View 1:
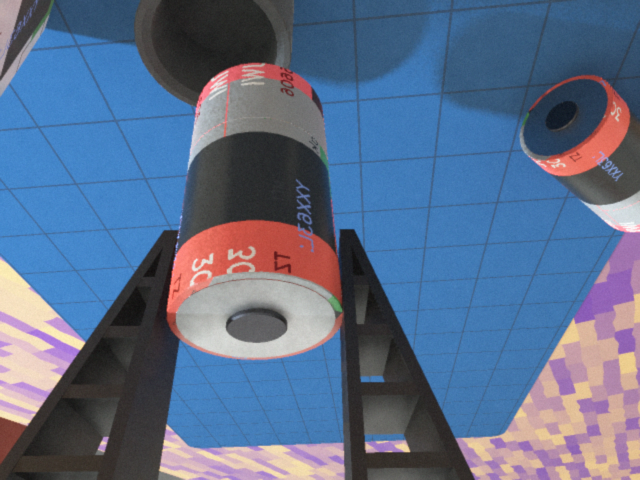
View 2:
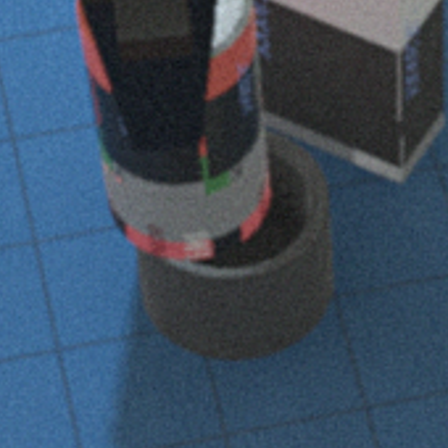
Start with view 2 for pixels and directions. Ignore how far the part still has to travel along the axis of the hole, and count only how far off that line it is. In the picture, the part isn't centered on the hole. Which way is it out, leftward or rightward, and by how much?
Leftward, 8.3 mm
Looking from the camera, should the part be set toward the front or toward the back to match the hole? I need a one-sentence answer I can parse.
It should be set toward the back.
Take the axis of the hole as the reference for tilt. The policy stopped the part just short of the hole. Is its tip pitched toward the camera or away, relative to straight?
Its tip is pitched away from the camera.
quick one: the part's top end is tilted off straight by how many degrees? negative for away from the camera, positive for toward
+3°
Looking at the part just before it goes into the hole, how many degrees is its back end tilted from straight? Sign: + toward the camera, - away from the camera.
+3°
